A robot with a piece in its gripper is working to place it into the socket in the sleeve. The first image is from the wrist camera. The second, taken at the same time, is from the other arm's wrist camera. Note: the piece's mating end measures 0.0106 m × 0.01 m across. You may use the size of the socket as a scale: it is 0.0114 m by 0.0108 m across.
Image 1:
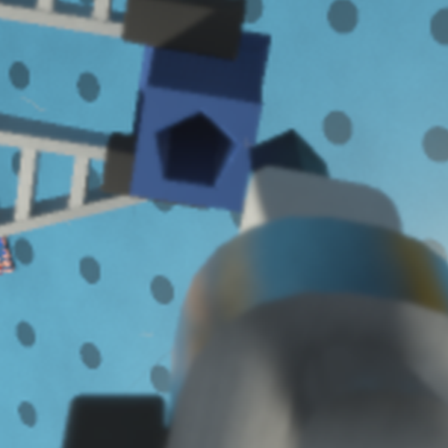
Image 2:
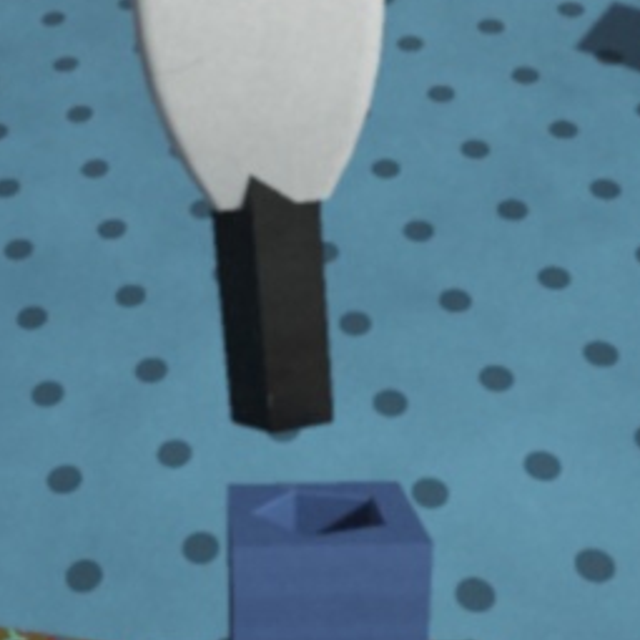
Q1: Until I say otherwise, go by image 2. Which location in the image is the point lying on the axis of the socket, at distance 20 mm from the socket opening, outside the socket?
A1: [325, 288]
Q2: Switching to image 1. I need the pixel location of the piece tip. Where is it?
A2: [284, 165]
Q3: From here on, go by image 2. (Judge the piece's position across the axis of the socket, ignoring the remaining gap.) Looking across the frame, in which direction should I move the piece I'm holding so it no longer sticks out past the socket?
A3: To the right.
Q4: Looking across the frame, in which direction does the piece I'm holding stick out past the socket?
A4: To the left.
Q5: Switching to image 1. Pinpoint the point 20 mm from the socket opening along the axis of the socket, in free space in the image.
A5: [190, 213]
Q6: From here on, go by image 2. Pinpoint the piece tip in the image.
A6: [286, 419]
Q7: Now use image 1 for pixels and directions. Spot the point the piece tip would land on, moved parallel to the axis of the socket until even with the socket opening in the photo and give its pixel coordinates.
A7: [282, 149]
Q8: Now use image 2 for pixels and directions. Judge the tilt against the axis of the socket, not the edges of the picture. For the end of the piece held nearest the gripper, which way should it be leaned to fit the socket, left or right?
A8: right
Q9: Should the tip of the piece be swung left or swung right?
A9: It should be swung left.
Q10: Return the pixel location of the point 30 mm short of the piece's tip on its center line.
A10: [261, 101]
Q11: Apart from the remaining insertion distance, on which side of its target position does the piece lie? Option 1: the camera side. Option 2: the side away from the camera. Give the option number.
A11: 2
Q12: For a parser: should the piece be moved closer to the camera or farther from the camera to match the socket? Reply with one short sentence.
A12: It should be moved closer to the camera.
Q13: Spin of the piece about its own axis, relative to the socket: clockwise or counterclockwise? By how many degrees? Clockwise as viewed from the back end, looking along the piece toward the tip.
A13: Clockwise, 1.8°
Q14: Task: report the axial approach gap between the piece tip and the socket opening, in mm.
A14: 5 mm
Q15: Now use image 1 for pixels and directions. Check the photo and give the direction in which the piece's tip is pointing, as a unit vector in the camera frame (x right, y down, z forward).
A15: [-0.01, -0.36, 0.93]
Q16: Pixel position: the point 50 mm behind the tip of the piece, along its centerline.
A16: [317, 335]
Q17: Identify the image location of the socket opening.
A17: [195, 150]
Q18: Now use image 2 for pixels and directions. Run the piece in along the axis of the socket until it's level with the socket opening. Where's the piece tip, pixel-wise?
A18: [286, 470]
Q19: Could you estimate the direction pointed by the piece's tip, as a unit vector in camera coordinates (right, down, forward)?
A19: [0.11, 0.95, 0.29]
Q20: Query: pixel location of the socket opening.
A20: [321, 511]
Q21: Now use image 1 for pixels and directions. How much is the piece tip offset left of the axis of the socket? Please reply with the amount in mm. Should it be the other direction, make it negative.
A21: -12
